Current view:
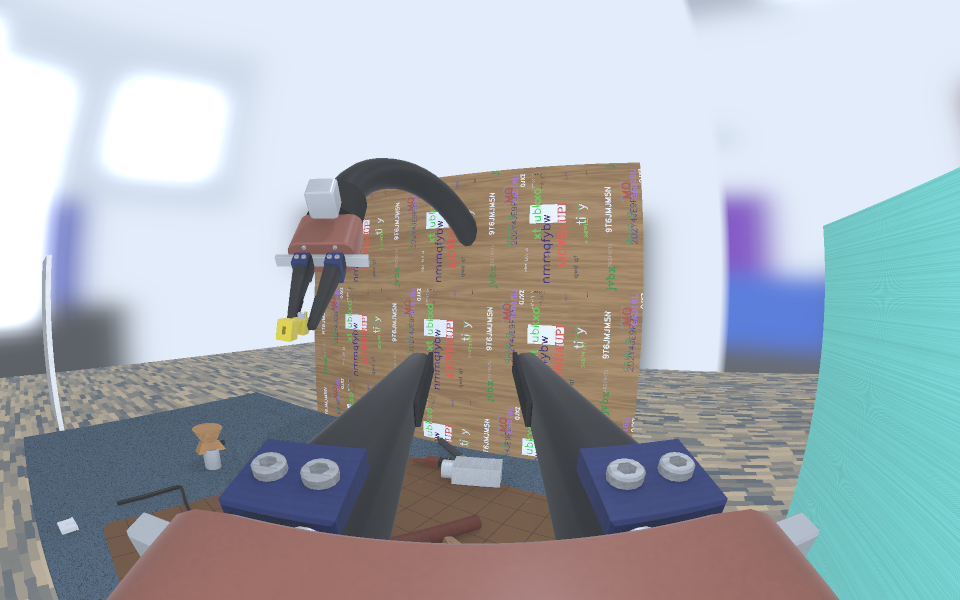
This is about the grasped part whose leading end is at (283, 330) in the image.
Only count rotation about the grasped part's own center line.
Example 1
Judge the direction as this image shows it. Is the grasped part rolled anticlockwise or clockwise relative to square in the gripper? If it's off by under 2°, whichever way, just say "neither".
Clockwise

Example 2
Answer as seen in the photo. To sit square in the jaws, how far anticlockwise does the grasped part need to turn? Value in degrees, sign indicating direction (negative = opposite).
7
